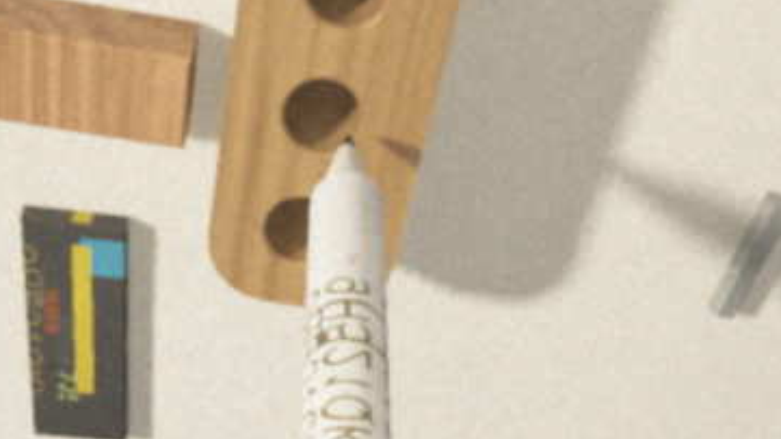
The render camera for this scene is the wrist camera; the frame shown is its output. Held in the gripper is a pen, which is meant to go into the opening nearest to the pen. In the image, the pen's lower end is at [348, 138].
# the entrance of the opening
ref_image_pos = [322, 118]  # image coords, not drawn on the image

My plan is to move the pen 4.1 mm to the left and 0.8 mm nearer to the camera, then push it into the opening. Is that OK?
Yes. It's already straight, so go ahead.
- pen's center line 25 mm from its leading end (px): [347, 219]
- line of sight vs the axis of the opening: 26 degrees
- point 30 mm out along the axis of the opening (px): [319, 214]
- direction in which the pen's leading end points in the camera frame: [0.00, -0.71, 0.71]
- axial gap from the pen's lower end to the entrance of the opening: 4.8 mm
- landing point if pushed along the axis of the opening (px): [348, 123]
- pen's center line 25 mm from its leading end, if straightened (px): [347, 219]
